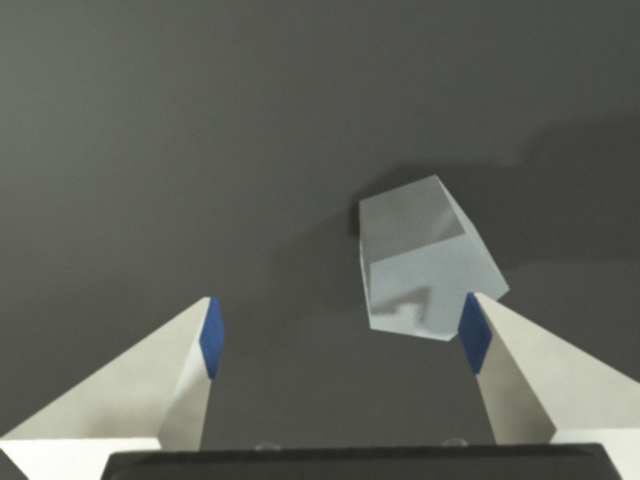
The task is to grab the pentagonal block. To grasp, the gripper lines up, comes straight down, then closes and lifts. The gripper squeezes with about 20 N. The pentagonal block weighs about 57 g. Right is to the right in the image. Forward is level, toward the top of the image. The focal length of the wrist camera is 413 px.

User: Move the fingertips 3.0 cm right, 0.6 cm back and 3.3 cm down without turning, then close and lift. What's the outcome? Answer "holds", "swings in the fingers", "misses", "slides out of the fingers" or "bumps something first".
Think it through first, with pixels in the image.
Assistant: Open fingertips: [316, 263] and [510, 260]
Their height above the table: 1.7 cm
Way in: clear.
The fingers overlap it by 2.2 cm from their tips.
Width at the pads: 4.6 cm
Once gripped, the pads press on it head-on.
Weight: about 57 g
Center of mass: [420, 258], 0.4 cm horizontally from the middle of where it's gripped
The pads can hold that.
Answer: holds

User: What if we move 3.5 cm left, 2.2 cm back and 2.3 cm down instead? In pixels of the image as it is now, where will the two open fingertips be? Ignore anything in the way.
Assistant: [150, 313] and [345, 309]

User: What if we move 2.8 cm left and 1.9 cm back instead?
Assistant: [146, 355] and [368, 350]

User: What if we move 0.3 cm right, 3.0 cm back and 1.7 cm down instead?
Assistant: [246, 338] and [440, 335]
